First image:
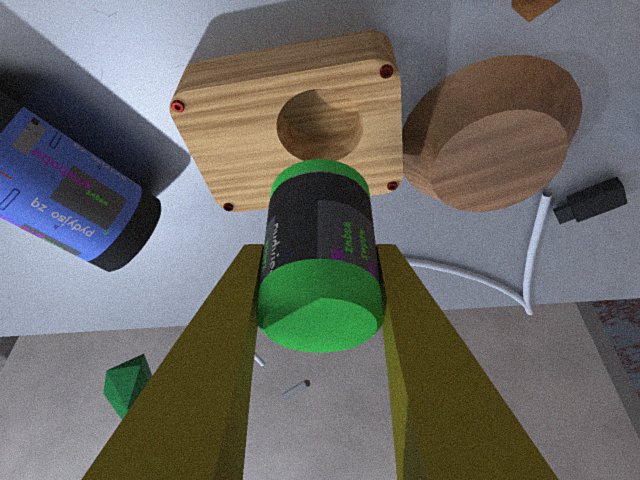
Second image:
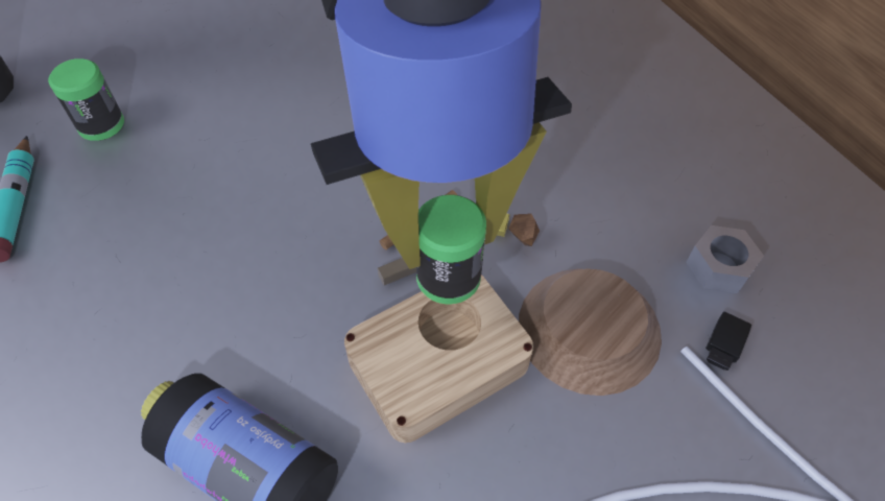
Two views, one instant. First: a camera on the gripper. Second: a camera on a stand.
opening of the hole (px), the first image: (320, 129)
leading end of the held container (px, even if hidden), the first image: (320, 194)
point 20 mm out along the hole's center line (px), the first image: (320, 158)
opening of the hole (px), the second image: (449, 321)
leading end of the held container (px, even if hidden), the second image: (448, 278)
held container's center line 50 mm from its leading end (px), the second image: (450, 224)
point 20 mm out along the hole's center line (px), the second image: (450, 305)
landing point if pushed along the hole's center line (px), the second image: (447, 317)
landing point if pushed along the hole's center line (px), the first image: (320, 122)

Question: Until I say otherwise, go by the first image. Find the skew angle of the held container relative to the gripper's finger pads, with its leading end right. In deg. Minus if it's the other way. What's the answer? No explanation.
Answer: 0.0

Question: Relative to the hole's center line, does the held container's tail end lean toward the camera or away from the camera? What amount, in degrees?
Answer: 0.0°

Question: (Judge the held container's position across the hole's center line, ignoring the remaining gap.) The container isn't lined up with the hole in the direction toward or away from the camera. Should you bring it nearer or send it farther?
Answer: Farther

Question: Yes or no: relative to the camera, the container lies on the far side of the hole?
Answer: No

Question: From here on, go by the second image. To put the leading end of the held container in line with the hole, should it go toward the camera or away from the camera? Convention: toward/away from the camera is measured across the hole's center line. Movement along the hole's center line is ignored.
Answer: toward

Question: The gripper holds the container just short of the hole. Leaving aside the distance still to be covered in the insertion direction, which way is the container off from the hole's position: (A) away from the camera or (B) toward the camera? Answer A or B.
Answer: A
